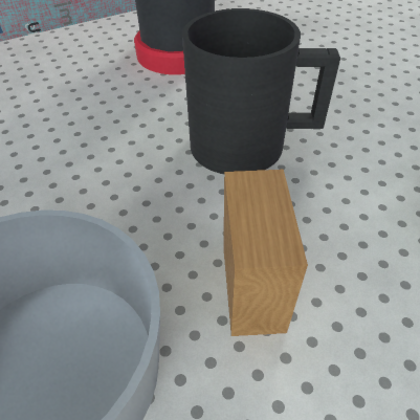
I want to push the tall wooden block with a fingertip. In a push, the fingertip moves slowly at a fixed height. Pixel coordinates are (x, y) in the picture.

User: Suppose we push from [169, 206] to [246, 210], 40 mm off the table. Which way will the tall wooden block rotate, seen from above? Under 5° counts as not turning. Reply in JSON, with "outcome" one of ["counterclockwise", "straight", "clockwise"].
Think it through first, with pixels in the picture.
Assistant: In the picture, it goes mostly right.
The center of mass is at [256, 255]. Projected to the push's height, it's at [257, 245].
The push's line passes above the center of mass.
Pushing right, above the center of mass, turns it clockwise.
Answer: {"outcome": "clockwise"}
